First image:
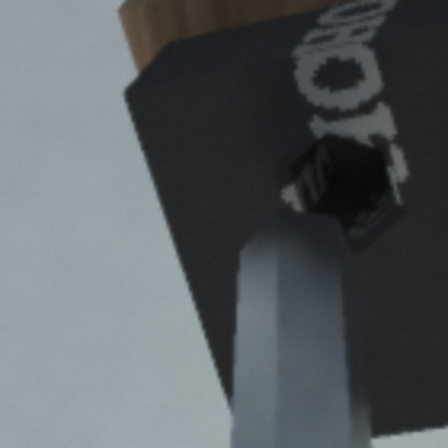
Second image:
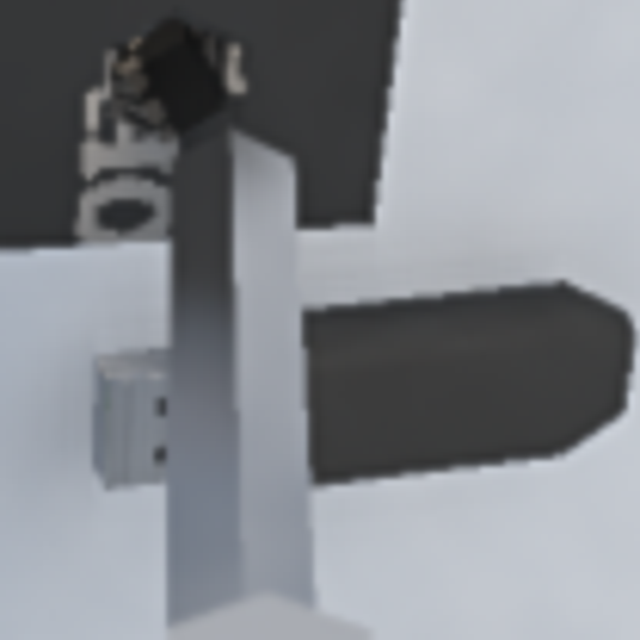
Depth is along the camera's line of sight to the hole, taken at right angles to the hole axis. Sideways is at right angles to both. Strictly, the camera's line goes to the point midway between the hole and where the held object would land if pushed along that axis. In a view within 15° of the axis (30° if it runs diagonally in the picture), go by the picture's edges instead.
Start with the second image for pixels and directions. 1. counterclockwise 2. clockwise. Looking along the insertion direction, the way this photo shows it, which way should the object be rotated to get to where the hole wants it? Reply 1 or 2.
2
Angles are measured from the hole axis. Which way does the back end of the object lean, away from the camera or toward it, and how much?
Toward the camera, 8 degrees.
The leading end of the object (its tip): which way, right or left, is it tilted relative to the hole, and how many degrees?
Right, 14°
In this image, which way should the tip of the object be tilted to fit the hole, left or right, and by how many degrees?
Left, 14 degrees
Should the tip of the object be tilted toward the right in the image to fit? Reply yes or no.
no
